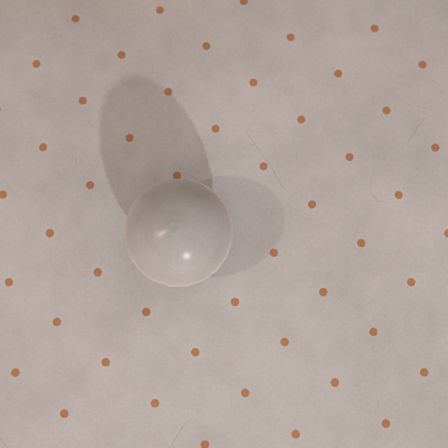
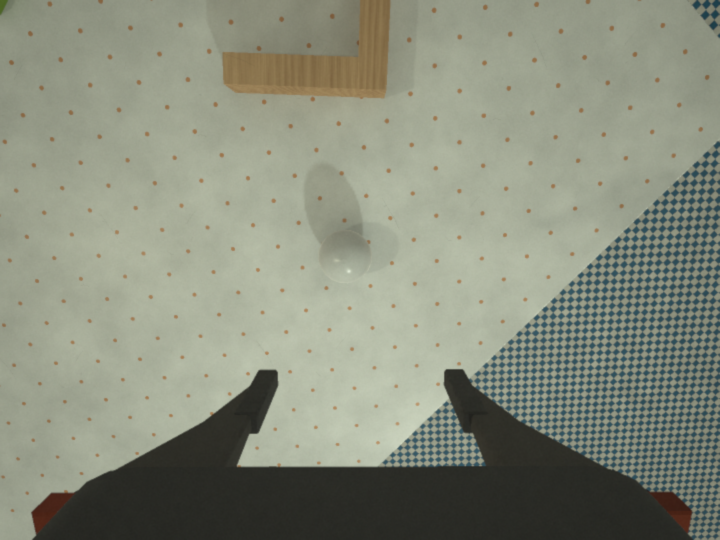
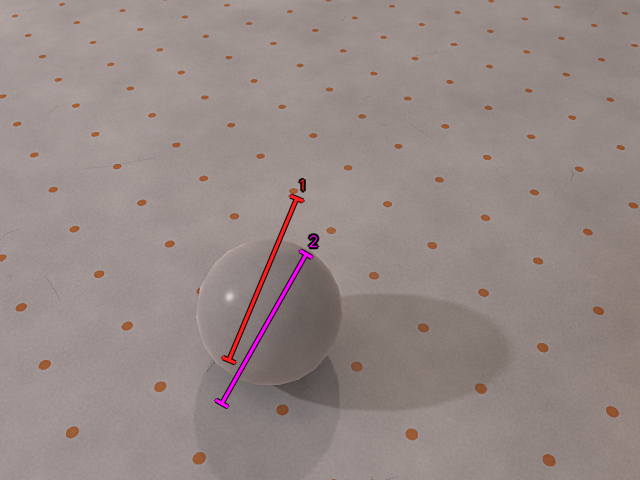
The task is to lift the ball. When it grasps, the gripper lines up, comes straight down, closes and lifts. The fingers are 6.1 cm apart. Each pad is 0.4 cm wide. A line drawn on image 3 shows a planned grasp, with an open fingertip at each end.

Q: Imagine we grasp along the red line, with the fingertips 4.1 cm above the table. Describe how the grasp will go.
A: It slips out as the fingers close.

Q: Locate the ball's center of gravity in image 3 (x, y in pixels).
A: [270, 310]
